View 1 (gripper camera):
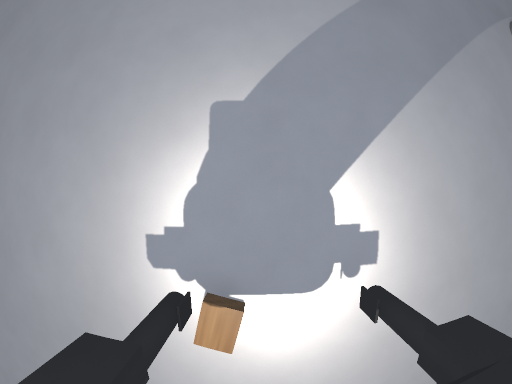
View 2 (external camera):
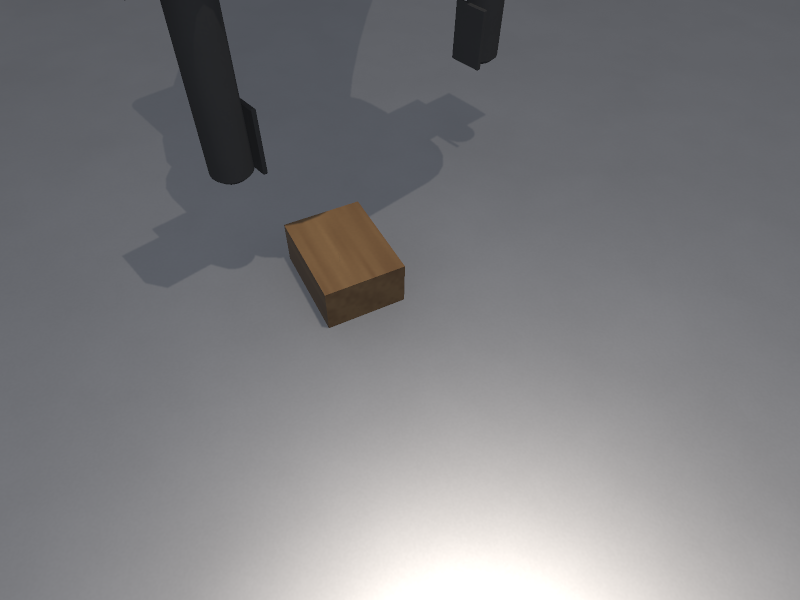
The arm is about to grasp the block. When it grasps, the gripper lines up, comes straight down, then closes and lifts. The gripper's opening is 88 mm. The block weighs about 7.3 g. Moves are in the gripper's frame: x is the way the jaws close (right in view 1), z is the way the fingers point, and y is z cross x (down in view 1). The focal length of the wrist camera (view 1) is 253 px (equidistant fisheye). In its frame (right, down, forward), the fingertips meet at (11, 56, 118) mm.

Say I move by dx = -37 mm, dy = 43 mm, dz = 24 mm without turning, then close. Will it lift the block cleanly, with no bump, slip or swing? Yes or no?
Yes

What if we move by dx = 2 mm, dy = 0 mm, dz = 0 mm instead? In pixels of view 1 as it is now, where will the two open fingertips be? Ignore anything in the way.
(195, 302) and (363, 296)

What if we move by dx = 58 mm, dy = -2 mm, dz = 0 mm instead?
(305, 298) and (442, 278)

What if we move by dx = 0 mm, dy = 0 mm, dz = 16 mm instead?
(197, 292) and (350, 287)

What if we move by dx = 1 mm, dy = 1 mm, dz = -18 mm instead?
(184, 319) and (375, 311)

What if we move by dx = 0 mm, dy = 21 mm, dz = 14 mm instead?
(200, 325) and (348, 320)
